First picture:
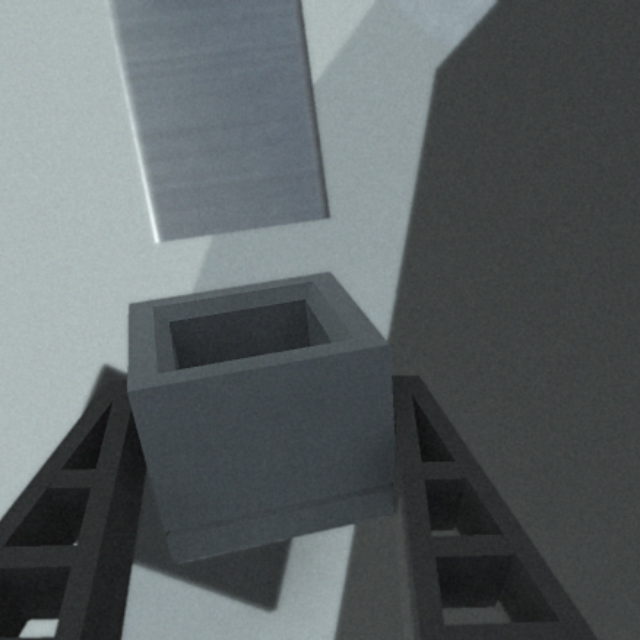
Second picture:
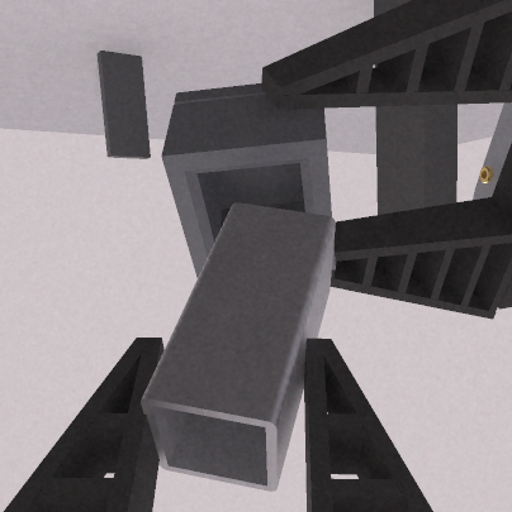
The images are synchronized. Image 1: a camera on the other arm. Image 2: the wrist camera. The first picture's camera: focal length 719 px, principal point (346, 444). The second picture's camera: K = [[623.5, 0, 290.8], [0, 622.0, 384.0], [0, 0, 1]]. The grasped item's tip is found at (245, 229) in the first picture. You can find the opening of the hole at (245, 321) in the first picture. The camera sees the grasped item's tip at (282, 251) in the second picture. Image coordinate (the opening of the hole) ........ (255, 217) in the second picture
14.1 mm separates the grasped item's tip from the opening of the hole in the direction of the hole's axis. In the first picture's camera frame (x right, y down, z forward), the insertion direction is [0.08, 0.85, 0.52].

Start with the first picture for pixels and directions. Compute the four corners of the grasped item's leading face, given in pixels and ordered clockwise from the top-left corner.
(152, 243), (174, 237), (319, 217), (331, 218)

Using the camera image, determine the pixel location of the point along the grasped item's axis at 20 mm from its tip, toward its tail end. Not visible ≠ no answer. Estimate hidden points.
(215, 49)

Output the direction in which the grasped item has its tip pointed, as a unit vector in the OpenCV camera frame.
[0.13, 0.94, 0.32]

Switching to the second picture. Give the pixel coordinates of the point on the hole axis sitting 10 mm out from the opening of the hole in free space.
(254, 247)

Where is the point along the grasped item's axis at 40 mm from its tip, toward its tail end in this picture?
(225, 411)

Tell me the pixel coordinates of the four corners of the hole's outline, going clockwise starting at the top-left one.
(196, 178), (300, 168), (309, 252), (217, 260)

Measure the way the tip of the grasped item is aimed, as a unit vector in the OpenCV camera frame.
[0.22, -0.77, 0.61]

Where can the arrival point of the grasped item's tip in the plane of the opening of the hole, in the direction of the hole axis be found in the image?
(282, 209)

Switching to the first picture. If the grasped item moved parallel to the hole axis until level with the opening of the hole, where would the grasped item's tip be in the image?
(261, 335)

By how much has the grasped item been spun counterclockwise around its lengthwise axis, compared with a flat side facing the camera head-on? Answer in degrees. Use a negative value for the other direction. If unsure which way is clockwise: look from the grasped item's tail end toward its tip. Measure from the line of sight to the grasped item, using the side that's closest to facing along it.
-1.8

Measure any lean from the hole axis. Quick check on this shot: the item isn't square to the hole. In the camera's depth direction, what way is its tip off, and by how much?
Toward the camera, 12.9°

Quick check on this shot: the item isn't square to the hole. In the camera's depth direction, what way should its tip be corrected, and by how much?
Away from the camera, 12.9°

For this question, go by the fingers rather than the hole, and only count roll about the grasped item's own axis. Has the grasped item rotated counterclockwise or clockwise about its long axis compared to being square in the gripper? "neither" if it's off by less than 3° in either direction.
neither

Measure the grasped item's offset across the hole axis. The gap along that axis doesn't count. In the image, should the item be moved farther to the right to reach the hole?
No

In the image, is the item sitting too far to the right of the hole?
Yes

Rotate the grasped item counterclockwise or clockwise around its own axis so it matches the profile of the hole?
counterclockwise

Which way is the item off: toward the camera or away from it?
Toward the camera, 5.9 mm.
